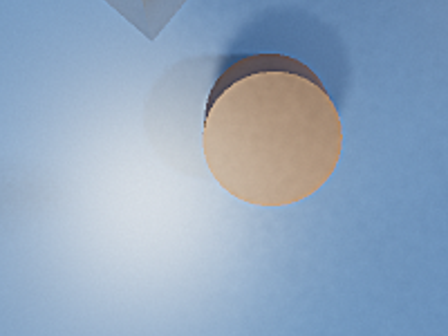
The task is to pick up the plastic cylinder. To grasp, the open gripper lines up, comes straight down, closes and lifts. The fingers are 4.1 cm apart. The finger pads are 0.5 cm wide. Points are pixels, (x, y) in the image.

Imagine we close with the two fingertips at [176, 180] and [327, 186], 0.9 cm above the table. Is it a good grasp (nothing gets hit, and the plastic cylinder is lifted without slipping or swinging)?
No
